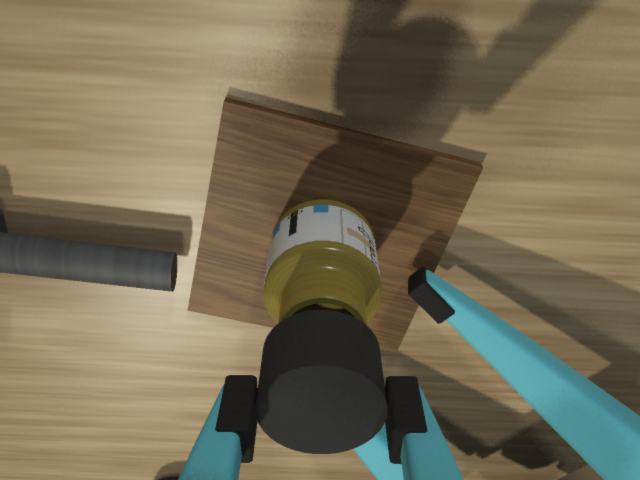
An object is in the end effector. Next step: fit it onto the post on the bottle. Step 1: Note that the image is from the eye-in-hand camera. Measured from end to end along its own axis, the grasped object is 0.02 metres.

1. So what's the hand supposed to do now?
It's lined up and straight, so guide it straight on.
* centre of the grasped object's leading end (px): (321, 354)
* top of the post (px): (322, 332)
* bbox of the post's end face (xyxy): [279, 298, 365, 363]
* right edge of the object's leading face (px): (379, 354)
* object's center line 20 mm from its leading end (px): (321, 412)
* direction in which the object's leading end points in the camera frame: [0.01, -0.54, 0.84]
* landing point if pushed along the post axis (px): (321, 332)
